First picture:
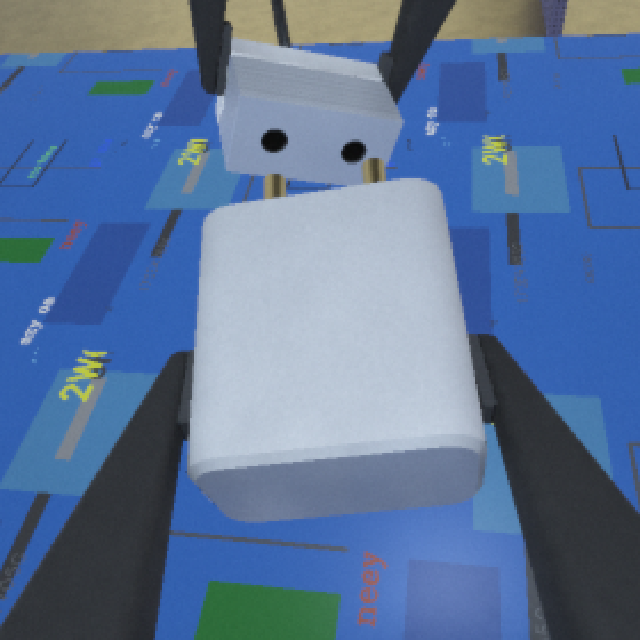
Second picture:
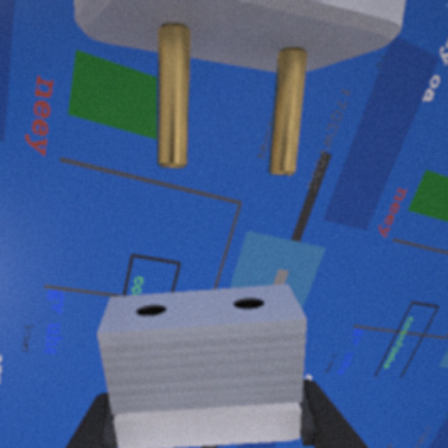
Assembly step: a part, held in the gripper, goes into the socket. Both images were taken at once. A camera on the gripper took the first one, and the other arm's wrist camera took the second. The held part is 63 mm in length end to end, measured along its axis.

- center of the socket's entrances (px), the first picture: (314, 146)
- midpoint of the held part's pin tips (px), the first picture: (323, 172)
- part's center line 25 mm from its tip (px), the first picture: (329, 276)
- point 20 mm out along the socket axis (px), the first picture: (332, 201)
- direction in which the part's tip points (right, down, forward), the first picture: [-0.04, -0.86, 0.50]
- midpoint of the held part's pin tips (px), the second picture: (229, 171)
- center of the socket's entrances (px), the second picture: (199, 306)
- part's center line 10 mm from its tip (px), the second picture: (233, 94)
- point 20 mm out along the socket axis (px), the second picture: (192, 197)
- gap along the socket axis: 2.5 cm
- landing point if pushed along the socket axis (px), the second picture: (233, 325)
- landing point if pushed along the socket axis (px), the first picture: (301, 103)
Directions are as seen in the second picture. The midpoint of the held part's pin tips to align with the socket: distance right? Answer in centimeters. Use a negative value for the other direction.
-0.6
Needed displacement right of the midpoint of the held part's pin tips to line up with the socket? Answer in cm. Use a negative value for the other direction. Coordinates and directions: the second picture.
-0.6
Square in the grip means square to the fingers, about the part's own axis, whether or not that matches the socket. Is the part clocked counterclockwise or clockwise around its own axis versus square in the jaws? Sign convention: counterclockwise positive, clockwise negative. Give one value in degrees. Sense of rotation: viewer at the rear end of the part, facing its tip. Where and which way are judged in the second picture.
7
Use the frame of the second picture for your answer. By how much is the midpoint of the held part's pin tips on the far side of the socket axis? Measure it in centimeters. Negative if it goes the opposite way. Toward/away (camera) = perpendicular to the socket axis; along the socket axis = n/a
-1.0
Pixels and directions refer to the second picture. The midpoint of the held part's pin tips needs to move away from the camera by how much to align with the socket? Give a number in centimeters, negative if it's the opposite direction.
1.0
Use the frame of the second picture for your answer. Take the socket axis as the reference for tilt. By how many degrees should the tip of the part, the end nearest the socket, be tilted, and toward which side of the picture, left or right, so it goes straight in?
6° to the right
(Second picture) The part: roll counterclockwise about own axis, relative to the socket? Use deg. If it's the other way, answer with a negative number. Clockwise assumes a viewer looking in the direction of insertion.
26
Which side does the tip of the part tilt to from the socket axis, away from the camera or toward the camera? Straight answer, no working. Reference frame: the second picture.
toward
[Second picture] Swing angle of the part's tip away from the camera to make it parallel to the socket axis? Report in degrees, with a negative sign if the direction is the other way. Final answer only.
11
